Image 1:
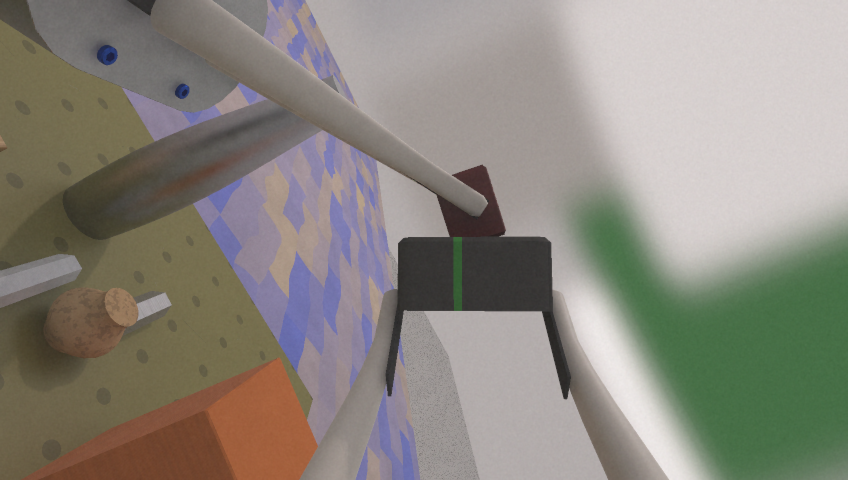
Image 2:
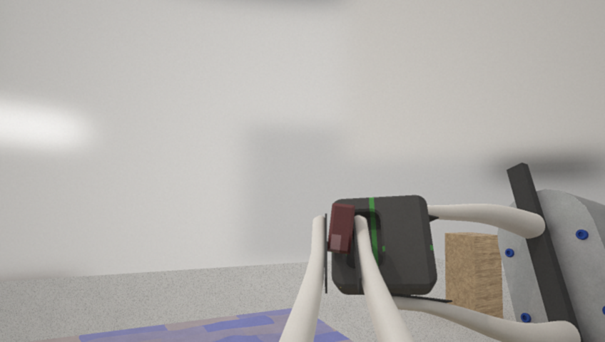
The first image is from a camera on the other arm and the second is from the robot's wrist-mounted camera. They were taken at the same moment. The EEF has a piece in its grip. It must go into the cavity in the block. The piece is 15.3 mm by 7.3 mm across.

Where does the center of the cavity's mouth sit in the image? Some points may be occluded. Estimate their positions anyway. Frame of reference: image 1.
[472, 247]

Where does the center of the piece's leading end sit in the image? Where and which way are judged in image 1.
[480, 241]

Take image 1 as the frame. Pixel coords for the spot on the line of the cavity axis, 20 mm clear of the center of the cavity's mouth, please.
[471, 173]

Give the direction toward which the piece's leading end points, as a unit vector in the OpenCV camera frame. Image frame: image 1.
[0.30, 0.95, 0.03]

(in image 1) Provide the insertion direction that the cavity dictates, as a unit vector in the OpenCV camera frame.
[0.00, 0.99, -0.11]

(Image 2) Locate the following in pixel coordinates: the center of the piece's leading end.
[339, 229]

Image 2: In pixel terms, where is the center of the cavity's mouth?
[362, 238]

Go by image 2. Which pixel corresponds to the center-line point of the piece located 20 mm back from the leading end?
[341, 228]

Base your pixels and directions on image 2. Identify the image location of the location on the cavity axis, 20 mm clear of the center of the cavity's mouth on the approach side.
[358, 219]

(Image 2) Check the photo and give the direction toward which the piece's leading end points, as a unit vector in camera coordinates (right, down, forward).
[0.07, 0.19, 0.98]

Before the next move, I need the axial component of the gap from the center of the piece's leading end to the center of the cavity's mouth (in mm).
3 mm

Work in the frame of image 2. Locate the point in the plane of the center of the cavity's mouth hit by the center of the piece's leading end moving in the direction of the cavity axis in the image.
[339, 231]

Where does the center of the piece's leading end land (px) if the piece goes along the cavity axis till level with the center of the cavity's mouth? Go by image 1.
[480, 250]

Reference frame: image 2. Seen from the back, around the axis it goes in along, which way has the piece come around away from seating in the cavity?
Clockwise

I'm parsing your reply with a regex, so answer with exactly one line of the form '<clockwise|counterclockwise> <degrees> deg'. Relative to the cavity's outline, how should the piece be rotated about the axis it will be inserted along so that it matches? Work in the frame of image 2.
counterclockwise 8 deg

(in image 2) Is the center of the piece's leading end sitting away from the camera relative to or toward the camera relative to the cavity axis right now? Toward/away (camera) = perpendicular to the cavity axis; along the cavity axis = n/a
Away

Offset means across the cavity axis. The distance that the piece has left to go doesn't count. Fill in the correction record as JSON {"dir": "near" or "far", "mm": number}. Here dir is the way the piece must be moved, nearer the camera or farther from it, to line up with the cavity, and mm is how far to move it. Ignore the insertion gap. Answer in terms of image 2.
{"dir": "near", "mm": 5}

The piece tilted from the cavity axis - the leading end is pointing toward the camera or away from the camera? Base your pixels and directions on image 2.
Away

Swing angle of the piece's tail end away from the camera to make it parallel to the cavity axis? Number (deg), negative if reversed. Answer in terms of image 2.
19

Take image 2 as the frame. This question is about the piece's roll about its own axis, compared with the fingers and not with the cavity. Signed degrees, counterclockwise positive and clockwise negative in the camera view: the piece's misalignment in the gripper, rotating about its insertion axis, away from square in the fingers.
-7°

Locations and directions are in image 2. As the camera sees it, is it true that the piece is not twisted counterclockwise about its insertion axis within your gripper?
Yes

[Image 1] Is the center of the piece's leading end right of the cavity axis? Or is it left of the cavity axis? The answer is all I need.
Right

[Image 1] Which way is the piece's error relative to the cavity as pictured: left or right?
Right
